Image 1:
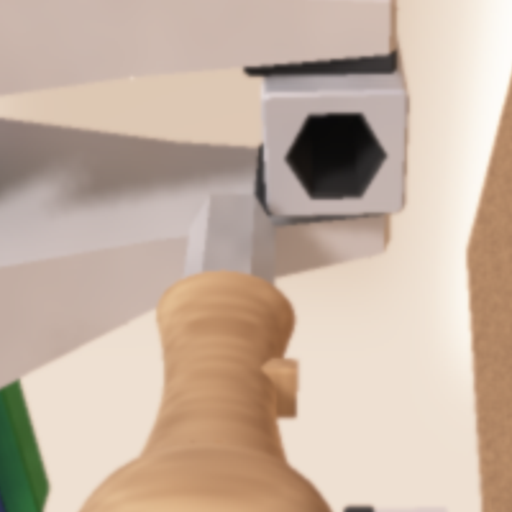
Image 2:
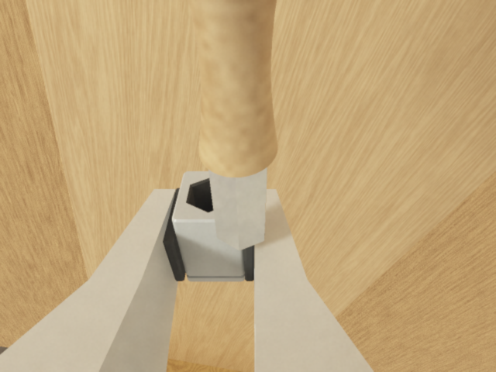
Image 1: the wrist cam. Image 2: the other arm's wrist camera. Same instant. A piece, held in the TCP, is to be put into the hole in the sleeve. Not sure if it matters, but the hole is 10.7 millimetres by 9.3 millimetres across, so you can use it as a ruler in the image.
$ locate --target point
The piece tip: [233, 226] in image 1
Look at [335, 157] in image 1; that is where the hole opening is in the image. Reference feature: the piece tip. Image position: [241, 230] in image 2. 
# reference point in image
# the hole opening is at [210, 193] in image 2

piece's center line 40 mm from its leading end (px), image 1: [215, 450]
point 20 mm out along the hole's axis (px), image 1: [341, 249]
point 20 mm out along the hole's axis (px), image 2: [200, 112]
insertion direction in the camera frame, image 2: [0.00, 0.74, 0.67]
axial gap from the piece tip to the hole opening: 1.8 mm
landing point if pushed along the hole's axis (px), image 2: [242, 236]
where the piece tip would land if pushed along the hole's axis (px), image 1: [233, 218]
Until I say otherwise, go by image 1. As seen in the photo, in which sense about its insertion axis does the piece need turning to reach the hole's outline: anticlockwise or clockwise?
anticlockwise
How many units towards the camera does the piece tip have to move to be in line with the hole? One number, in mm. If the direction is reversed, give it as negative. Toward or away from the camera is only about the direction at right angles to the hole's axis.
7.9
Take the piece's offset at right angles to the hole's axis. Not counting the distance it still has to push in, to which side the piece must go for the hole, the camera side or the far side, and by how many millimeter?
To the camera side, 7.9 mm.
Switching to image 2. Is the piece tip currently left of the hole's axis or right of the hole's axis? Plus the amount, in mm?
right, 5.6 mm
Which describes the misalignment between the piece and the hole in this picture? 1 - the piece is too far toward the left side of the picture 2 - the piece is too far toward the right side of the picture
2
